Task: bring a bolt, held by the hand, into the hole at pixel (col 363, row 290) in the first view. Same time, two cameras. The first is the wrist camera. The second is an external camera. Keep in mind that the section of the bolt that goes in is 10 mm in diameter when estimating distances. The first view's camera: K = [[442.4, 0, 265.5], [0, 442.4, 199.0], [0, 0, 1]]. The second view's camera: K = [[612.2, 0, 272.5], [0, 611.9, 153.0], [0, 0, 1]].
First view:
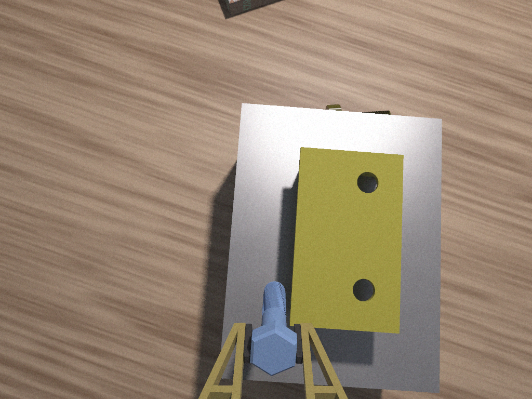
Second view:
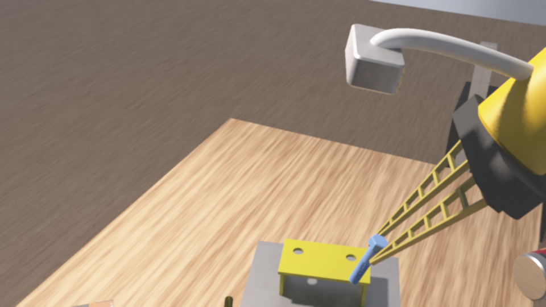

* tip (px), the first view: (274, 290)
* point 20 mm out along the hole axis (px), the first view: (375, 292)
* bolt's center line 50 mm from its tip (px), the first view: (273, 348)
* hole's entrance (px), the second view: (351, 257)
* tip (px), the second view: (353, 280)
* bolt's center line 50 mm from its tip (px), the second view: (378, 243)
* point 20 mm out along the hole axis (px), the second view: (353, 241)
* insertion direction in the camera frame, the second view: [-0.03, 0.87, 0.49]
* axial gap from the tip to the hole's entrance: 8.4 mm
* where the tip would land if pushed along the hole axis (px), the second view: (352, 287)
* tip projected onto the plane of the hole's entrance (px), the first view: (273, 290)

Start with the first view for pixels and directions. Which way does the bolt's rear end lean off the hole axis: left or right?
left

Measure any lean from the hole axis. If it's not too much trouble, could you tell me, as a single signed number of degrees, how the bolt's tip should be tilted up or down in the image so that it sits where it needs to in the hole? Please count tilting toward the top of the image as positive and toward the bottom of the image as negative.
-20°

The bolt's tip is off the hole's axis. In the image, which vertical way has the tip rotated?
Up

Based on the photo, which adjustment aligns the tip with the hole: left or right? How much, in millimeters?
right, 43.4 mm

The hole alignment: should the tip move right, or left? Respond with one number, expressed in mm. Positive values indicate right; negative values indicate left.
43.4

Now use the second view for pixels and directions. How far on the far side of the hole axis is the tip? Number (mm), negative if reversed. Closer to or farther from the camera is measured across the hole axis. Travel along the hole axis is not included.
-43.2

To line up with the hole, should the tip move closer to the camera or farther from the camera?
farther
